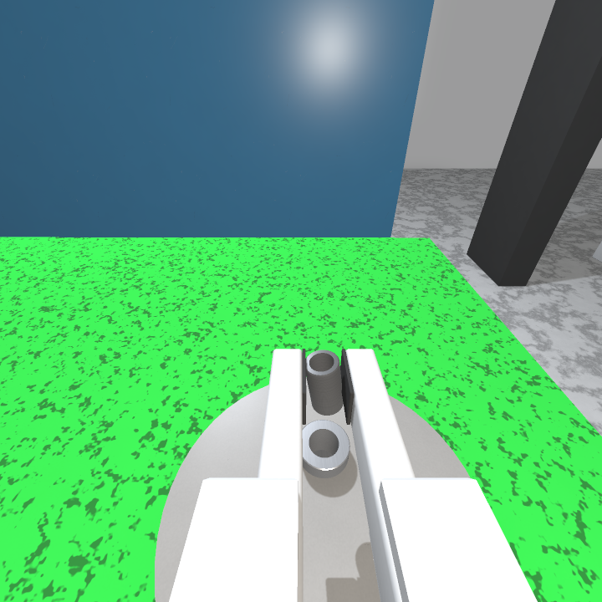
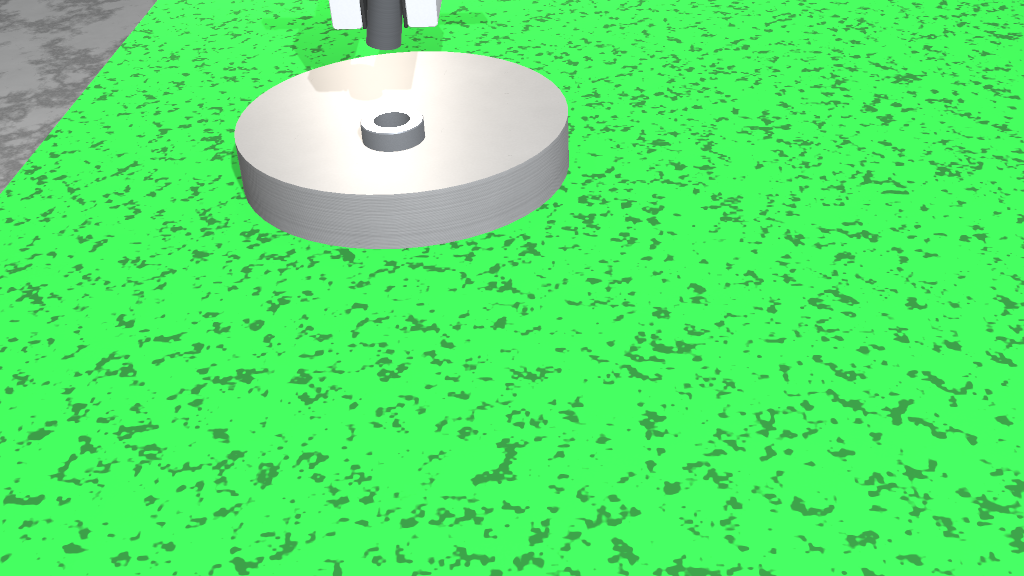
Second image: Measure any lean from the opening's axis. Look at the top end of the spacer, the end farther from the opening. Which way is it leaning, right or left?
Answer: Right
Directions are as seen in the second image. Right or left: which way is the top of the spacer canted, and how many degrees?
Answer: Right, 8 degrees
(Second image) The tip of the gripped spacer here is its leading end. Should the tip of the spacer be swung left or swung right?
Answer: It should be swung right.
